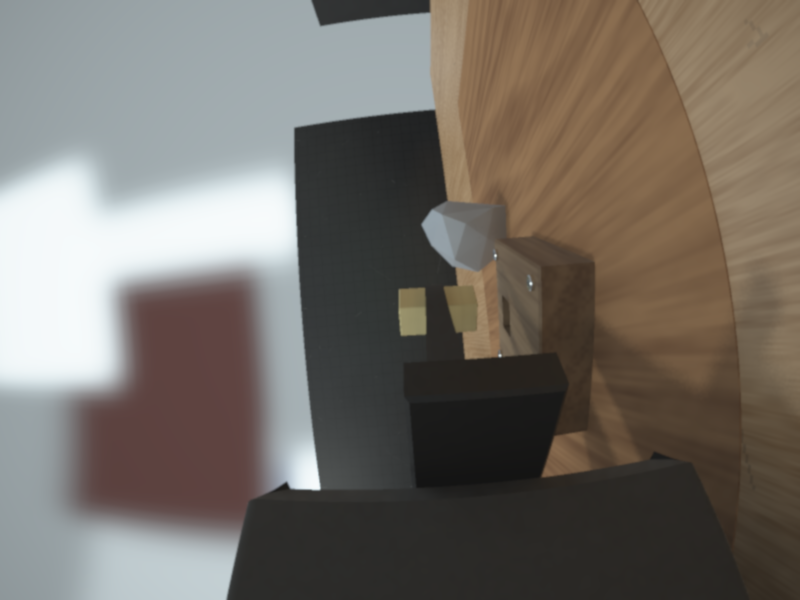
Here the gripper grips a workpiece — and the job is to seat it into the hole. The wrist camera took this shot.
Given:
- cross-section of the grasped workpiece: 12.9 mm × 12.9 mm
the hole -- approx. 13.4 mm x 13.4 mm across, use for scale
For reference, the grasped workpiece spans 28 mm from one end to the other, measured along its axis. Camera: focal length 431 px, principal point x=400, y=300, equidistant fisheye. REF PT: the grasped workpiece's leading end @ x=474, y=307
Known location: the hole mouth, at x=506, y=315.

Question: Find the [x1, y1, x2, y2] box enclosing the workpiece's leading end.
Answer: [472, 284, 478, 332]
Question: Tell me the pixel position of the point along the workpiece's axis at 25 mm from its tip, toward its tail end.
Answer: x=408, y=311
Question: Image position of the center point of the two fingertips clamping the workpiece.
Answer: x=434, y=304
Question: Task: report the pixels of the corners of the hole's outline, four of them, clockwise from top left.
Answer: x=501, y=294, x=509, y=303, x=510, y=338, x=503, y=326
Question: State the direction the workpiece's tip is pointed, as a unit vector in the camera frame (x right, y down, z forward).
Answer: [1.00, -0.06, -0.04]
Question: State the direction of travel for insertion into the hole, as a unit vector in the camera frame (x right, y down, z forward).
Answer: [0.99, -0.10, -0.05]
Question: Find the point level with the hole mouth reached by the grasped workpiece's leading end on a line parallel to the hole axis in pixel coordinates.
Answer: x=505, y=304
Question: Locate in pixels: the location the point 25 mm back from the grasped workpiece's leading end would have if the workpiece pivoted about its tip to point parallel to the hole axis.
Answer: x=408, y=314
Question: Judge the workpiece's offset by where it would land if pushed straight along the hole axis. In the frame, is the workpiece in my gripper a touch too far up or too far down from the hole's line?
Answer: up
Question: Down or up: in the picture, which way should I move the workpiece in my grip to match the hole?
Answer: down
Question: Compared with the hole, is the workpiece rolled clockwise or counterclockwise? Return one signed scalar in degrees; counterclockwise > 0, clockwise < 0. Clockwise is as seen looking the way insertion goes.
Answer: -19
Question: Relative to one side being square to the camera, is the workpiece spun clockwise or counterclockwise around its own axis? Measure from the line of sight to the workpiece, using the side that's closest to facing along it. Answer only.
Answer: clockwise
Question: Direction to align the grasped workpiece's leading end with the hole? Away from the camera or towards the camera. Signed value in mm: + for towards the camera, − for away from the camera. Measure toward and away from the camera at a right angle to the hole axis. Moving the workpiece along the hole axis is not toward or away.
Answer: -1.3
